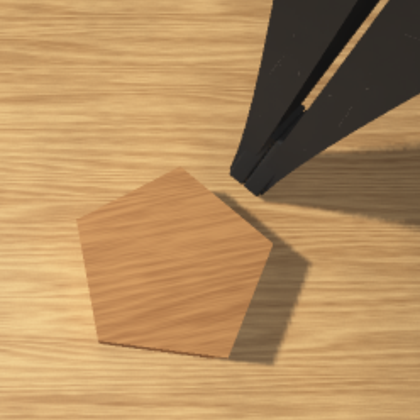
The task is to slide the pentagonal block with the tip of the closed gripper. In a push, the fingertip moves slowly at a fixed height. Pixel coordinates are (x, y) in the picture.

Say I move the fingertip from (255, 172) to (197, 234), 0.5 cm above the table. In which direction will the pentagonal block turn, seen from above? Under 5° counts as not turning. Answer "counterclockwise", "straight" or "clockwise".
straight
